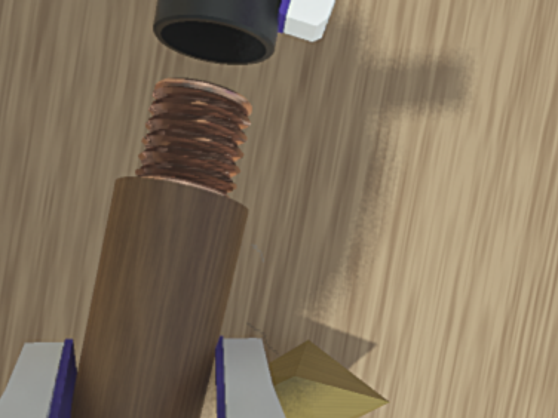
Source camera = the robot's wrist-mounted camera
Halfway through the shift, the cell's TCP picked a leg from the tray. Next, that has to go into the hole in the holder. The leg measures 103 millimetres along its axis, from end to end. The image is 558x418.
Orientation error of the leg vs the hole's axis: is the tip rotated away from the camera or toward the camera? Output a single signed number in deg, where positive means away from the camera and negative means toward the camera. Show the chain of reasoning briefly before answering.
If it were straight, the leg would be seen about 73° from end-on
It's seen about 73° from end-on
Its tail end leans 73 - 73 = 0°
=> 0
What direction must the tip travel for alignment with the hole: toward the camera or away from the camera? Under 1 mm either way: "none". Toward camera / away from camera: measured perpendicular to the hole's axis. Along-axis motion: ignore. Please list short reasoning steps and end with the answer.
Tip at (204, 95), hole at (213, 43)
Gap along the axis ≈ 8.4 mm
Pushed straight in, it lands at (212, 42)
Its miss has a component of 0.4 px toward the camera
Scale that way ≈ 2.29 px/mm
Offset = 0.4 / 2.29 = 0.2 mm
=> none
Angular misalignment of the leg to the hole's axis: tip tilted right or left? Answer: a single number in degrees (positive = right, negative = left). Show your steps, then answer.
Tip at (204, 95)
30 mm back along its center line: (163, 285)
If it were straight, that would be at (174, 287)
The difference has a component of 11.1 px left
At about 6.56 px/mm, that's 11.1 / 6.56 = 1.7 mm
Its tail end leans asin(1.7 / 30) = 3° that way, so its tip points right
=> 3
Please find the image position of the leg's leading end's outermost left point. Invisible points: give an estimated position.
(158, 84)
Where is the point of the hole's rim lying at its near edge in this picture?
(216, 23)
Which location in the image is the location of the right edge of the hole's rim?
(266, 53)
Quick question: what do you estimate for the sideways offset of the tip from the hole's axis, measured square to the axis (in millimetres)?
0.2 mm
